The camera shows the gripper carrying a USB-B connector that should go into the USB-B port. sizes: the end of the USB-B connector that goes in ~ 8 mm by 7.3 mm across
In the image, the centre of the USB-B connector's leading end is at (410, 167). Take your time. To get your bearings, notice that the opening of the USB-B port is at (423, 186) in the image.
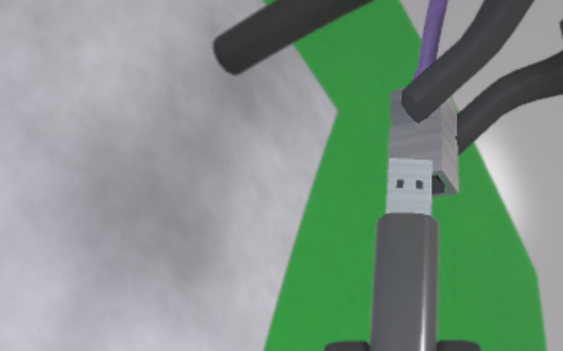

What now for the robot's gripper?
Roll the USB-B connector 24° counterclockwise, as seen from its rear end. Move the USB-B connector 2.7 mm right and 8.6 mm away from the camera. Then guide it straight in.
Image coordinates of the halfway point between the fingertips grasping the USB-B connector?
(402, 349)
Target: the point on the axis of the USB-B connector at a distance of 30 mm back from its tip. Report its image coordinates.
(403, 318)
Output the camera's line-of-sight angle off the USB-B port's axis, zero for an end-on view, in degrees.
63°
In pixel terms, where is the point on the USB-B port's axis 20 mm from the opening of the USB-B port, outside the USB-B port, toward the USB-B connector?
(423, 278)
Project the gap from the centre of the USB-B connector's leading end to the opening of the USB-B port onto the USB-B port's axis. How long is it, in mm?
0.3 mm
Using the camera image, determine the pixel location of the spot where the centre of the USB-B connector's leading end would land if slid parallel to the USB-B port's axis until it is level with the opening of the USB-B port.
(410, 166)
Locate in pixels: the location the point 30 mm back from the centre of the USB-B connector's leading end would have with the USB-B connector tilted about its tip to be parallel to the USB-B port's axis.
(408, 319)
